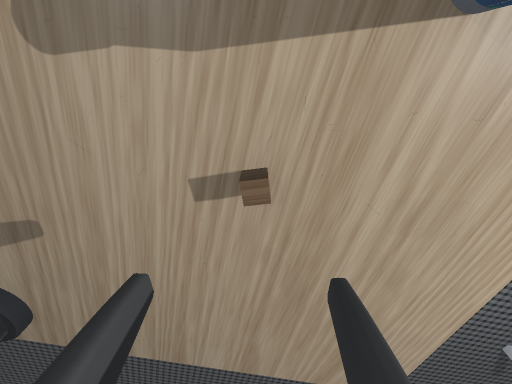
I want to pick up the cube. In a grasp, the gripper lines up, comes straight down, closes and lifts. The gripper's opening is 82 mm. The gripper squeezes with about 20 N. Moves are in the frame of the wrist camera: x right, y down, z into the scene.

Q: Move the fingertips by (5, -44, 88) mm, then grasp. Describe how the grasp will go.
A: It's held firmly, and lifts cleanly.
